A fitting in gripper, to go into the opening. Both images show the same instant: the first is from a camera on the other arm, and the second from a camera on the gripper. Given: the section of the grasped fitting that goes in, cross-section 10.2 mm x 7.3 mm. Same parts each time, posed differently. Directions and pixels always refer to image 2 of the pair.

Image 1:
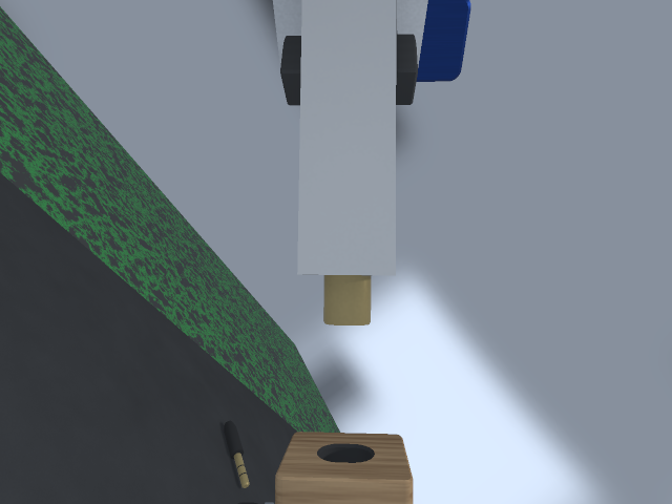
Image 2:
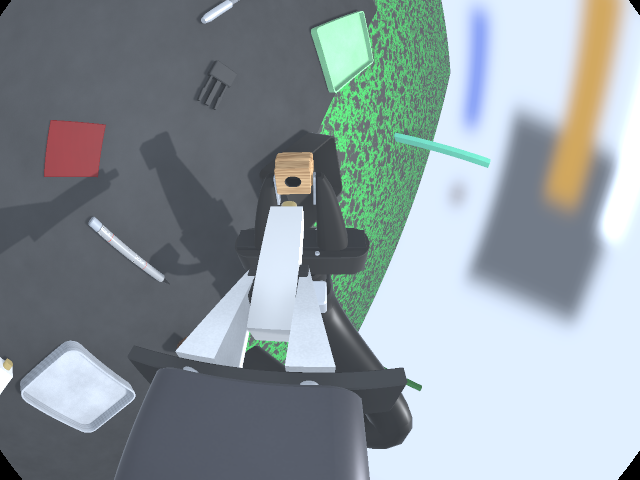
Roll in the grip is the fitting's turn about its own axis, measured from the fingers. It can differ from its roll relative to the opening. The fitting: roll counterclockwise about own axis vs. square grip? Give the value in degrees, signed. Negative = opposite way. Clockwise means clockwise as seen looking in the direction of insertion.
0

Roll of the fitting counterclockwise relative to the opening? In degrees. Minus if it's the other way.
0

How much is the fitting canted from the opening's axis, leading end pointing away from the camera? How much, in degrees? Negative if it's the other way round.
0

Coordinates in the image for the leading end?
(289, 205)

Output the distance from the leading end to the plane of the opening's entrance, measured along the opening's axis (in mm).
27.0 mm

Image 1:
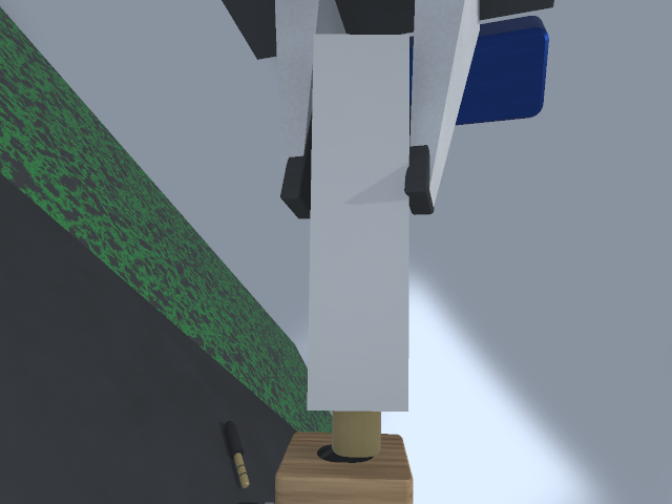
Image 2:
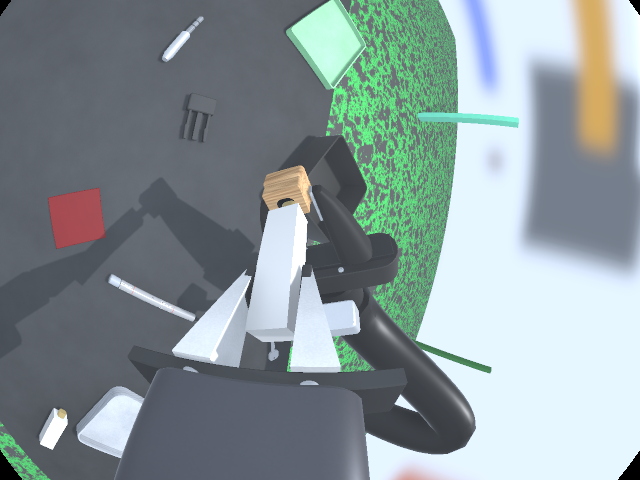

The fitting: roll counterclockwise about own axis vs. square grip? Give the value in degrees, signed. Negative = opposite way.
+18

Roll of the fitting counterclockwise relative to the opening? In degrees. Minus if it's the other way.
+2

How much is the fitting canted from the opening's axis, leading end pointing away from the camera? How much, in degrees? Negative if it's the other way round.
0

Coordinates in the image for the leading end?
(289, 205)

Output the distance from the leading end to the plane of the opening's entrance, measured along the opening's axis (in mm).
1.0 mm

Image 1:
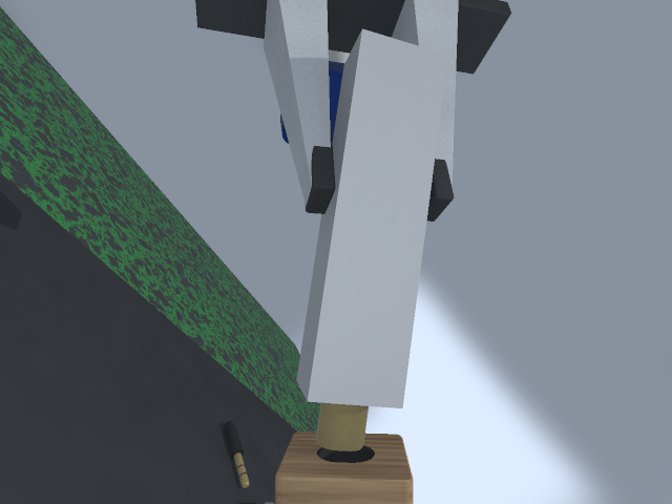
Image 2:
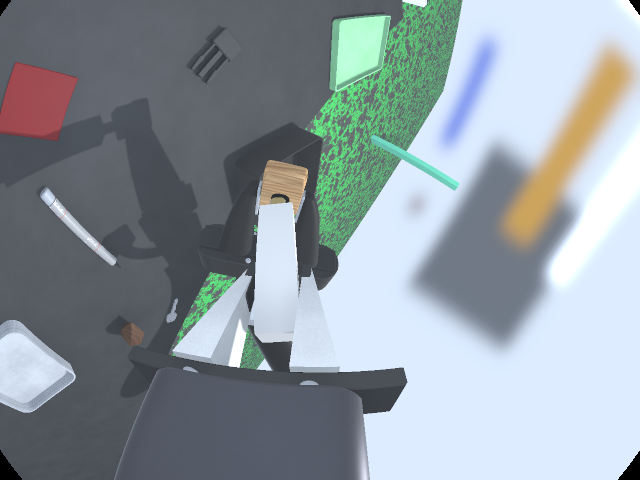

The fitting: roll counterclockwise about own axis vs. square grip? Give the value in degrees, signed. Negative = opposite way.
0

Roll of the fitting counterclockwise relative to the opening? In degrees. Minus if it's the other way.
+17

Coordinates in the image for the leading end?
(277, 201)

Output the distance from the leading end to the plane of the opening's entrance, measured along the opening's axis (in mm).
2.0 mm

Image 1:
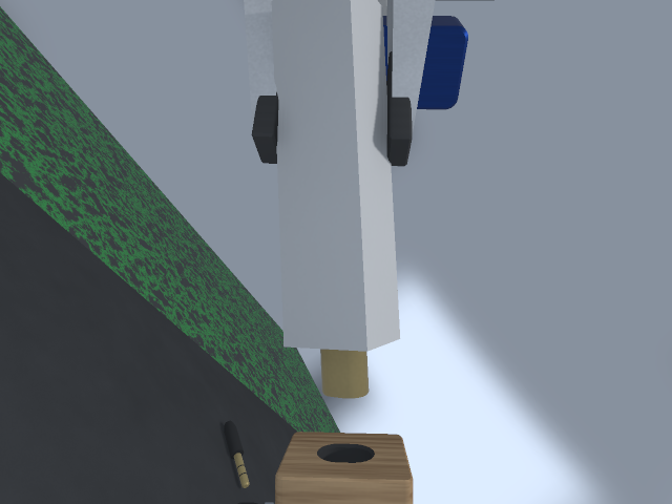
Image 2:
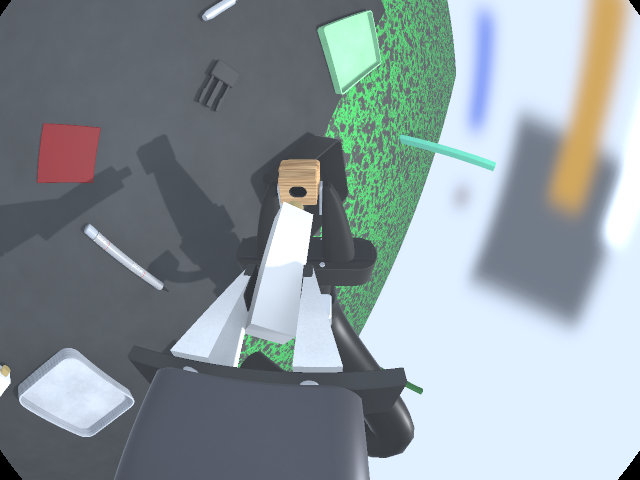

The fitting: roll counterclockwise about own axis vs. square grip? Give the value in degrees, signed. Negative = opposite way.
-28

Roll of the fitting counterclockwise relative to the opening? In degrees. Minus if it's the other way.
-28

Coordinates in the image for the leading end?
(296, 205)

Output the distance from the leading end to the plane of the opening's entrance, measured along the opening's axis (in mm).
12.8 mm

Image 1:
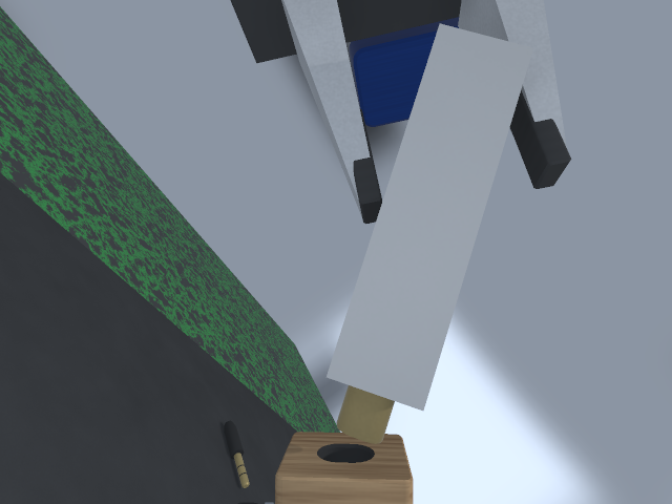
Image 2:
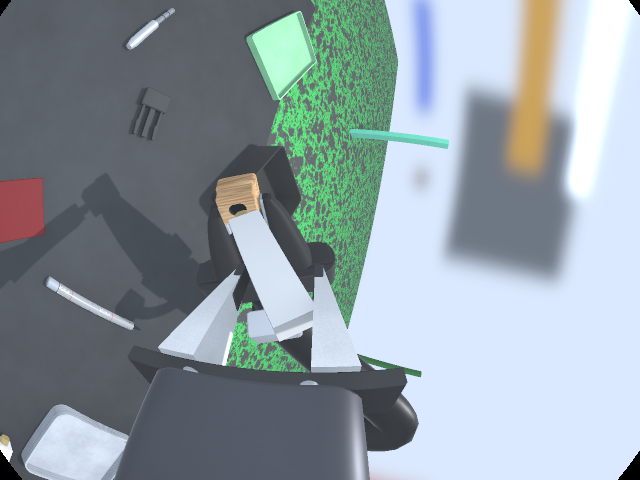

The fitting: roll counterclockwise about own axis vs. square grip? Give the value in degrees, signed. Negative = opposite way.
+1

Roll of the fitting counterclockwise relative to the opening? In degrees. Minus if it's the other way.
-2

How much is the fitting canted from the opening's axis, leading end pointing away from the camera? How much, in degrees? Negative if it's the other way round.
+7

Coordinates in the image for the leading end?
(242, 215)

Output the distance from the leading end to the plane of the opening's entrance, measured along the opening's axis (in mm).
4.7 mm
